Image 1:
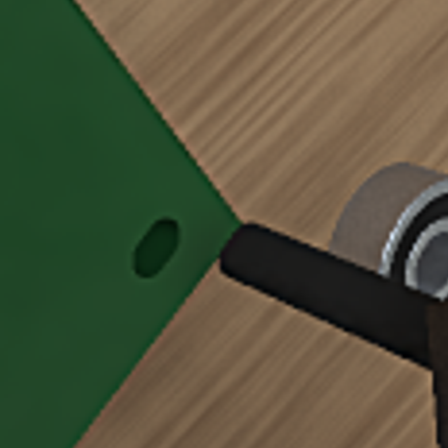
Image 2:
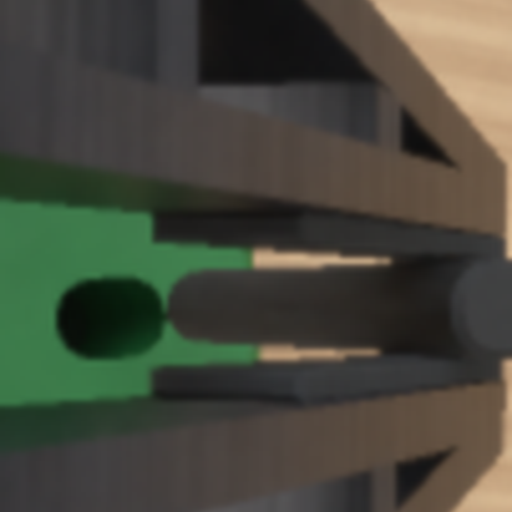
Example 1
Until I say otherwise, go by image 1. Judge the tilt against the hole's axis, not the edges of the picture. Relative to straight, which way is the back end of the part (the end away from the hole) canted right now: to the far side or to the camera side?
Far side
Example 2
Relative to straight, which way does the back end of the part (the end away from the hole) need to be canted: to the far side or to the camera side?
Camera side
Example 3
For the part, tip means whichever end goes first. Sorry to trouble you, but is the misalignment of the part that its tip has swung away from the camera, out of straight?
No
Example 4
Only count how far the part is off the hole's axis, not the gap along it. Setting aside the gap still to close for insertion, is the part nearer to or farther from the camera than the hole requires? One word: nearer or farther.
farther
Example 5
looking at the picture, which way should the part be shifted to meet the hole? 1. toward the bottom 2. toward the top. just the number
1
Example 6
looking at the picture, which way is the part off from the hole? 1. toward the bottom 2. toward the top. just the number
2
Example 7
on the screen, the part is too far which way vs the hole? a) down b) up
b
